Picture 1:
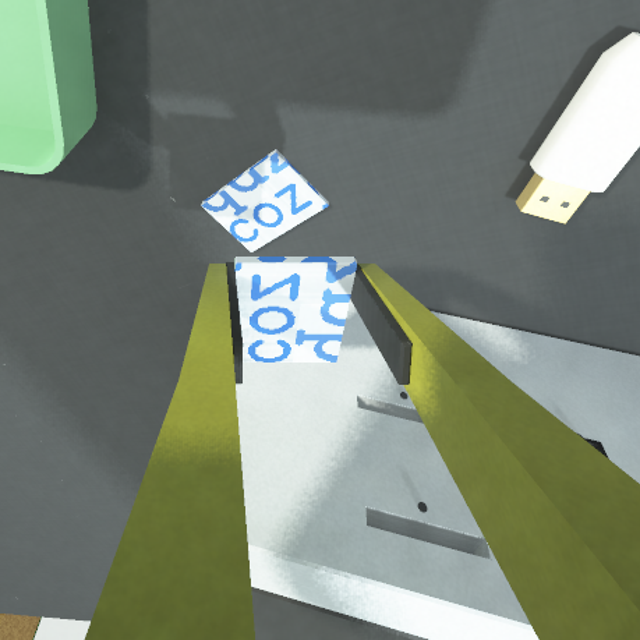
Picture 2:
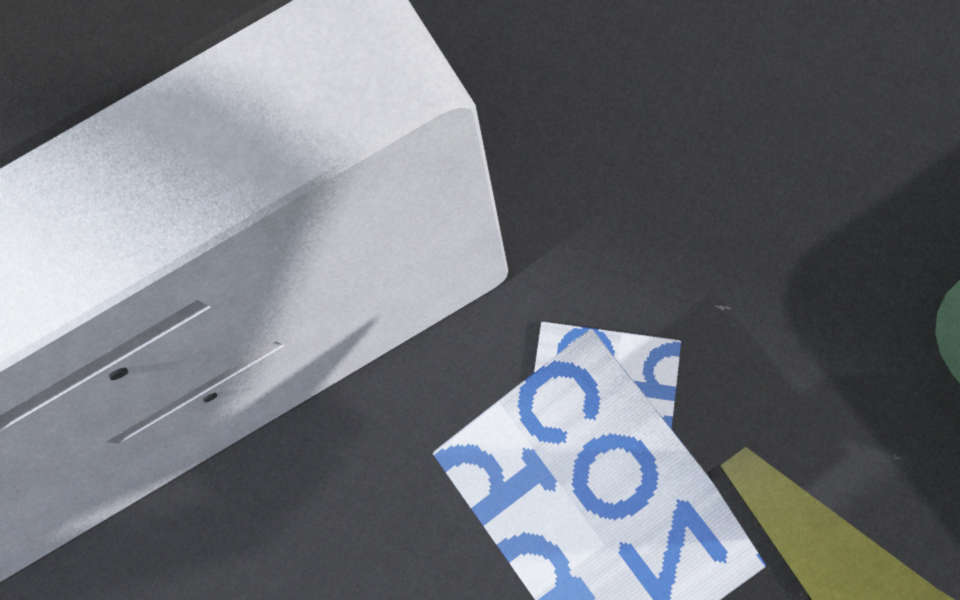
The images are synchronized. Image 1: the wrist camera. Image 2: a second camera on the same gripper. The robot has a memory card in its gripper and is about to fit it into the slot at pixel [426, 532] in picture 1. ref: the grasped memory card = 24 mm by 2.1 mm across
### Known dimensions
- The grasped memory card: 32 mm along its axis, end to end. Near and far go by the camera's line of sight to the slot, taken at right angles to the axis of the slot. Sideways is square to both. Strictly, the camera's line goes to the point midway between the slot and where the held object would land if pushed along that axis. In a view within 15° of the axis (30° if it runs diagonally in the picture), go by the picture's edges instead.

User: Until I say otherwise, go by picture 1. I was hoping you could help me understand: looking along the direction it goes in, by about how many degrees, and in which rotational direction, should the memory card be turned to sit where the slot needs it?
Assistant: 11° clockwise
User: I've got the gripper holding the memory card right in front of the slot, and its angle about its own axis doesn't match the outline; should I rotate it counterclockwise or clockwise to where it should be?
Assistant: Rotate it 11° clockwise.
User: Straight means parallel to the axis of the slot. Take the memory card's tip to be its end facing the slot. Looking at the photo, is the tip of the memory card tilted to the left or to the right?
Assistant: To the right.
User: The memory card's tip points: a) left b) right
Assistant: b
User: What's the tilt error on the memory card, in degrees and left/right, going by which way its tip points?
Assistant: 4° right
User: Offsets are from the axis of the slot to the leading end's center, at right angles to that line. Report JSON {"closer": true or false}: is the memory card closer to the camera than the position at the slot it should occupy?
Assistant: {"closer": false}
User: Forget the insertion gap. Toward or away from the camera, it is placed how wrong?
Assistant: Too far away from the camera
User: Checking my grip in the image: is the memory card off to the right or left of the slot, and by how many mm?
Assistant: Left, 39.9 mm
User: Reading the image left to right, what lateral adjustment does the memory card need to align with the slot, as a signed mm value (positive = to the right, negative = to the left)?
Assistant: +39.9 mm
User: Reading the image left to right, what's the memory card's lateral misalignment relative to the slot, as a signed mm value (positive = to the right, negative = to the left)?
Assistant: -39.9 mm
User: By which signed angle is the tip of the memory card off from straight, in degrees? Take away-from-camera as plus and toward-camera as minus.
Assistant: +4°
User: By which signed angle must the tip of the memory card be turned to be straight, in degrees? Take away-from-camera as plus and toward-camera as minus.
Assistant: -4°
